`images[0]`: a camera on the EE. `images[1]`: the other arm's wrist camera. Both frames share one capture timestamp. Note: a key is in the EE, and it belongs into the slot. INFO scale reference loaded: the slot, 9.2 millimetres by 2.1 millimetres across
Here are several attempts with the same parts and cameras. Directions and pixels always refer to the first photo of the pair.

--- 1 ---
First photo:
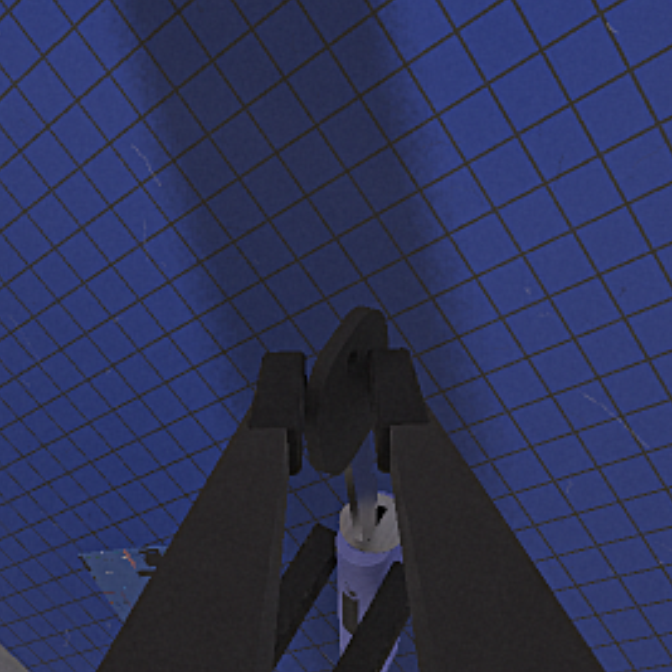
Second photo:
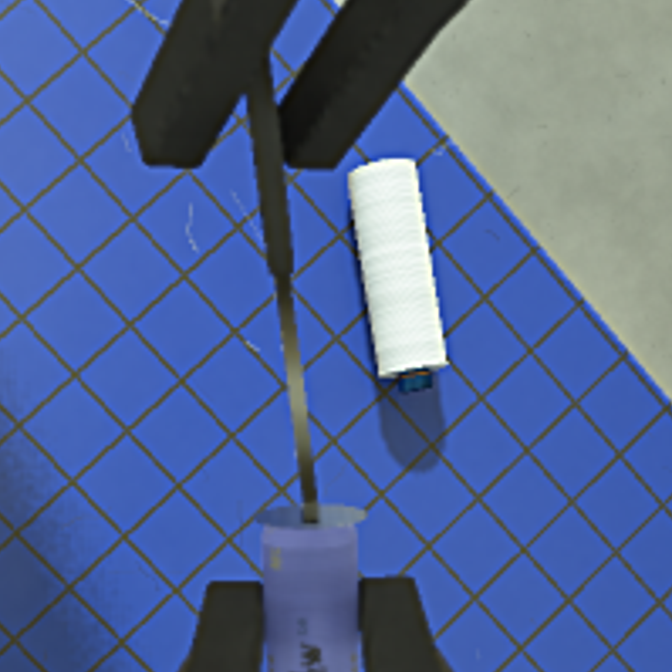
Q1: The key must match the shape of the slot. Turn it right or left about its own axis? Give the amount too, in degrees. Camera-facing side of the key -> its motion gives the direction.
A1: 2° left
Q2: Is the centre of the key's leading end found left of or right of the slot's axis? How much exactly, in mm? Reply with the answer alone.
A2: 0.9 mm left
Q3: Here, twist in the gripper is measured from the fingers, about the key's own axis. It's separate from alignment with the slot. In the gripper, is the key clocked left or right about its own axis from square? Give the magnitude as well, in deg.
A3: 28° left
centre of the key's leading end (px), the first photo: (369, 531)
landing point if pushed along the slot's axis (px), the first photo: (369, 531)
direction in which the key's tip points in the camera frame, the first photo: [0.13, 0.69, 0.71]

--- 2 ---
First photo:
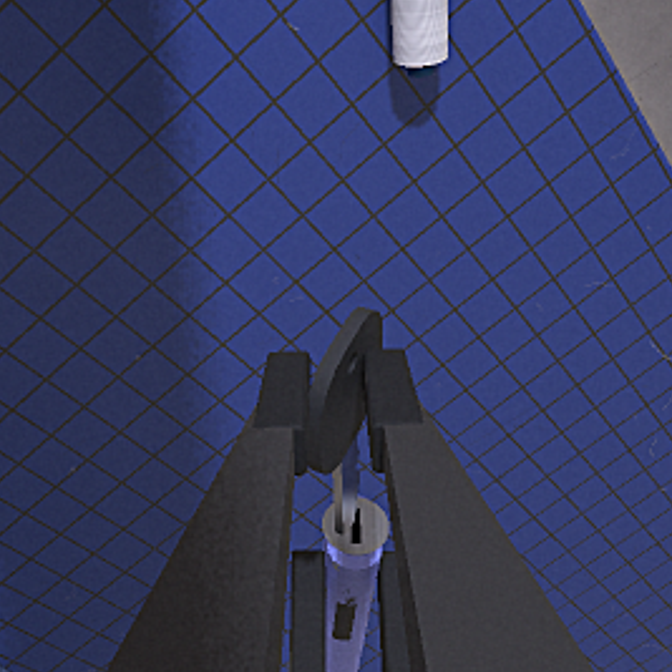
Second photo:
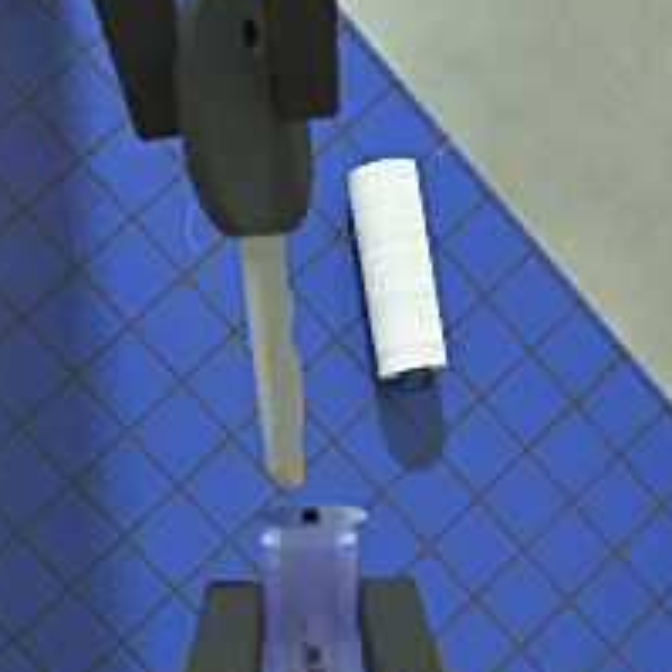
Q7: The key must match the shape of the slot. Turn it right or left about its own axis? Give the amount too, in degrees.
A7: 25° right
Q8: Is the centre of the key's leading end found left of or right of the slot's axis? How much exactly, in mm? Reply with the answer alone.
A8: 1.7 mm left
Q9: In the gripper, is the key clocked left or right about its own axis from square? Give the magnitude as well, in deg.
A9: 25° left
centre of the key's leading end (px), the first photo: (347, 524)
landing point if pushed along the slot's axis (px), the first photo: (346, 535)
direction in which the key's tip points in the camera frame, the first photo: [0.05, 0.66, 0.75]
